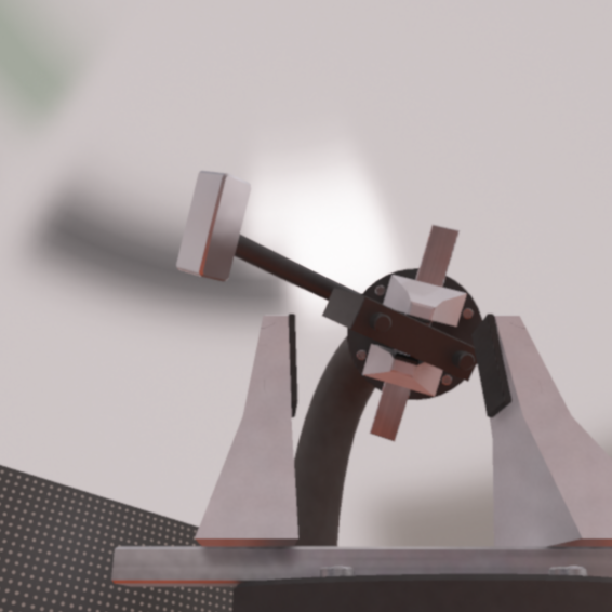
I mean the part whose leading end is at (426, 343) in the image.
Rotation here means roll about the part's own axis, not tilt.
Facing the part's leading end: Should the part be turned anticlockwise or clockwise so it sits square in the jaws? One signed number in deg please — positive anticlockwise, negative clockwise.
9
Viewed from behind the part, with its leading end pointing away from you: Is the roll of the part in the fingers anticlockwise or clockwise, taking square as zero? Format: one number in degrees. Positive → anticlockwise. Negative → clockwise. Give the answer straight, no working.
9
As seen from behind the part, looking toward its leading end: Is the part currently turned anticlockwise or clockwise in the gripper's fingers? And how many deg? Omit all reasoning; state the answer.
9° anticlockwise
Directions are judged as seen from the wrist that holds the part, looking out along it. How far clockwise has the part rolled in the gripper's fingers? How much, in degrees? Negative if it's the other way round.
-9
